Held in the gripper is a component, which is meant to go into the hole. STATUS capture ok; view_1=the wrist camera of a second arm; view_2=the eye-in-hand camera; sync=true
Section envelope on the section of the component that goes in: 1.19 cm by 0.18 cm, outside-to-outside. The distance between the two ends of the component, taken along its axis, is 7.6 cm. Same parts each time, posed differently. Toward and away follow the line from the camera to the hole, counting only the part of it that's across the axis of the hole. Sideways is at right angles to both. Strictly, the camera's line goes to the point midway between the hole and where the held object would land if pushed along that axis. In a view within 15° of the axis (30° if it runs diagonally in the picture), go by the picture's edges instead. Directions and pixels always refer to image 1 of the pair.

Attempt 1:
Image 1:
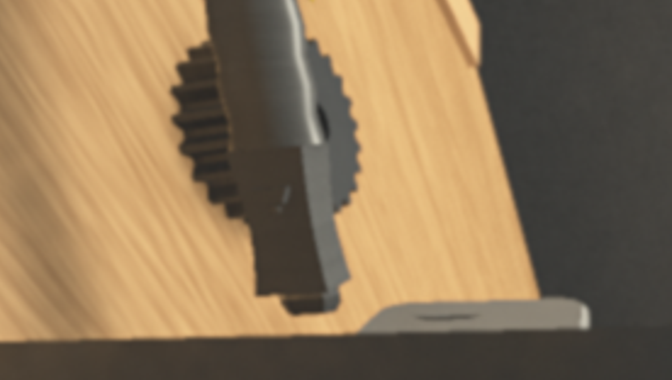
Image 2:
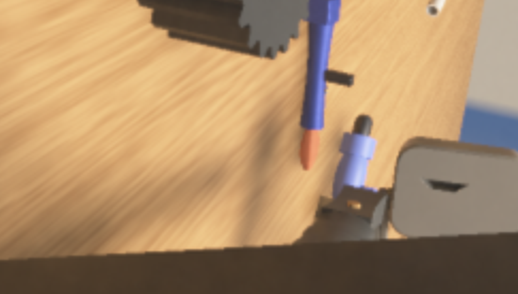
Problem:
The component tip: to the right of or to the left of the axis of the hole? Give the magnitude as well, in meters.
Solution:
0.025 m left

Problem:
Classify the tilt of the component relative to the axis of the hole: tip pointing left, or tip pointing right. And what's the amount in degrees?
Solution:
3° right

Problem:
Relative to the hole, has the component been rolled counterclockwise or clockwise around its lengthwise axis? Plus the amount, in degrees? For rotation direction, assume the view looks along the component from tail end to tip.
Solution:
4° clockwise
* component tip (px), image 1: [310, 314]

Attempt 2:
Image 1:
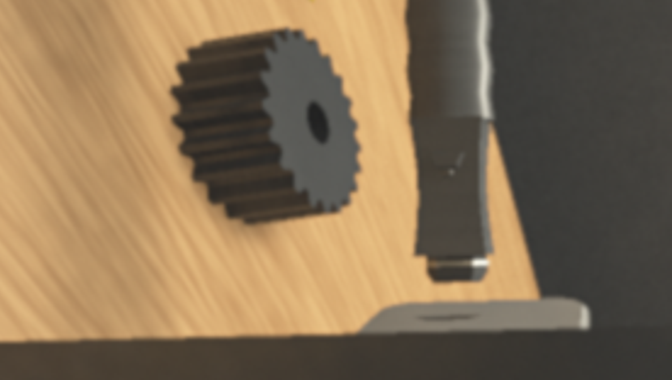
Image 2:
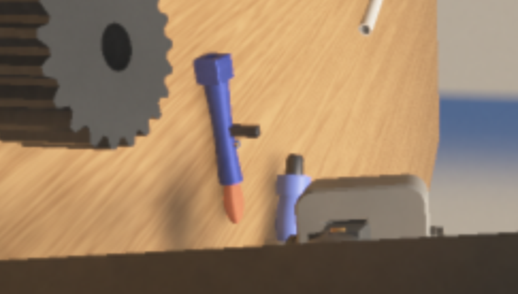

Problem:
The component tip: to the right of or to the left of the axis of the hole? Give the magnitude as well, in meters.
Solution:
0.002 m right

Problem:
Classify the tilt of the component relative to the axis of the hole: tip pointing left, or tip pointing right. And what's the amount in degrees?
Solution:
2° left

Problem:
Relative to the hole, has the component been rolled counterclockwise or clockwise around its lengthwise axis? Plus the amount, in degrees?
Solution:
0°
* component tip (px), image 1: [456, 282]

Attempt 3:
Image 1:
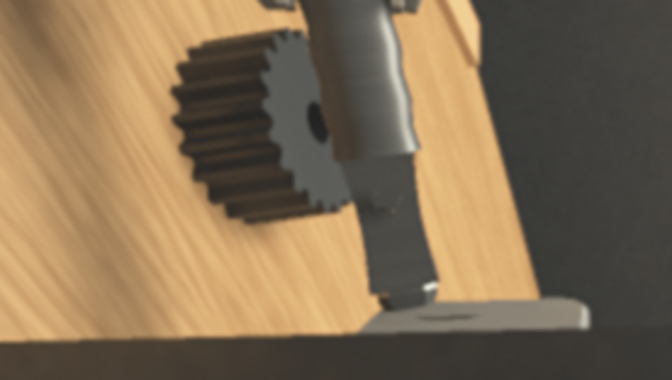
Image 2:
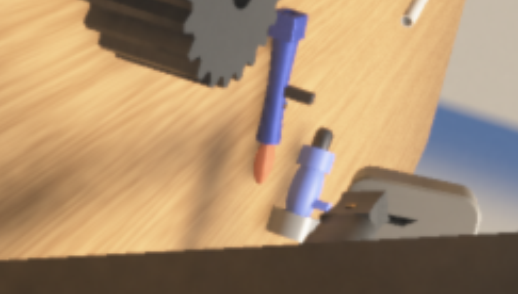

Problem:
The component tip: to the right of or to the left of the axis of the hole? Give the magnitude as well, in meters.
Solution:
0.007 m left

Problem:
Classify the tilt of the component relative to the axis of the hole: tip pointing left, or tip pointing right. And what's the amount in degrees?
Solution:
6° right

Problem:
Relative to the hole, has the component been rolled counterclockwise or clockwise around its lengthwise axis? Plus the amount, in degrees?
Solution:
16° counterclockwise
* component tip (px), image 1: [410, 308]

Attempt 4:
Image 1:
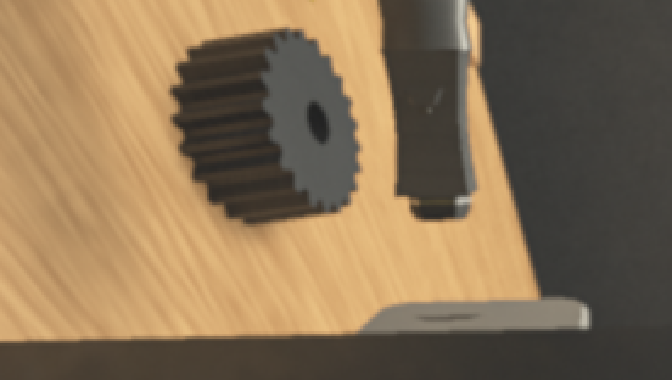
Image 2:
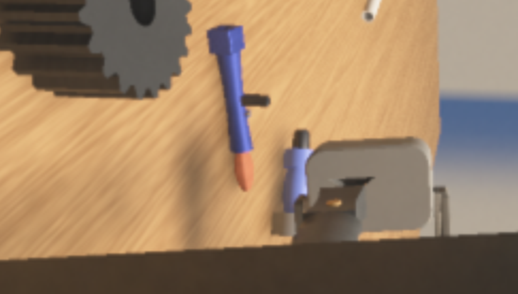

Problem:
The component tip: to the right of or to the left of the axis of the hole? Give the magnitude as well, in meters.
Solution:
0.000 m

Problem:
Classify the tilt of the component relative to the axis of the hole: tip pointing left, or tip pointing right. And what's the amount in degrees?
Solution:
0°

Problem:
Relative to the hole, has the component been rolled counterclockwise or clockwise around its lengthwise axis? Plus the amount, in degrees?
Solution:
0°
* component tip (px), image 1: [440, 220]
